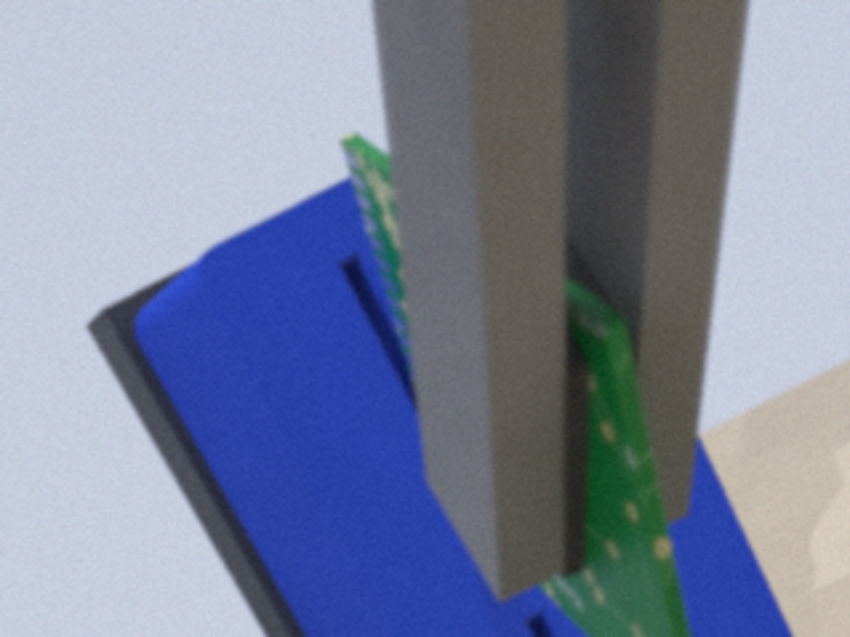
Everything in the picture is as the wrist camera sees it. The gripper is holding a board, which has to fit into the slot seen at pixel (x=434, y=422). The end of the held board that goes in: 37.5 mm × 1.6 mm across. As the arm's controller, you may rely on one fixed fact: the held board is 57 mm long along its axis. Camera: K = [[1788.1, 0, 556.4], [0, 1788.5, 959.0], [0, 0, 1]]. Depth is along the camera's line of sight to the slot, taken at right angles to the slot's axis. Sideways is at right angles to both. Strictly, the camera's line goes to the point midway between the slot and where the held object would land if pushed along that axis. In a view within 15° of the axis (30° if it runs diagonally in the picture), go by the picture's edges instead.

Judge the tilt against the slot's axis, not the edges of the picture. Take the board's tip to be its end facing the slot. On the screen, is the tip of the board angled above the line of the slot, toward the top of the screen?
Yes

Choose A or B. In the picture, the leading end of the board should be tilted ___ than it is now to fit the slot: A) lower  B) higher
A

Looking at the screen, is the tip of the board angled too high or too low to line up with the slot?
Too high

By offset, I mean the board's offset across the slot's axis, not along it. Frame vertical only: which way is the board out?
Toward the top

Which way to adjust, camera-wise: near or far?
Far.

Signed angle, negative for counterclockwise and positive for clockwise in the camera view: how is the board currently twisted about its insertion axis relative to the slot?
2°

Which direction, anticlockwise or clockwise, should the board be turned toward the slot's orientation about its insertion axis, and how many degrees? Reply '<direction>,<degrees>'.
anticlockwise,2

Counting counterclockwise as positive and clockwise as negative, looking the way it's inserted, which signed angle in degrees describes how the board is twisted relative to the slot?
-2°
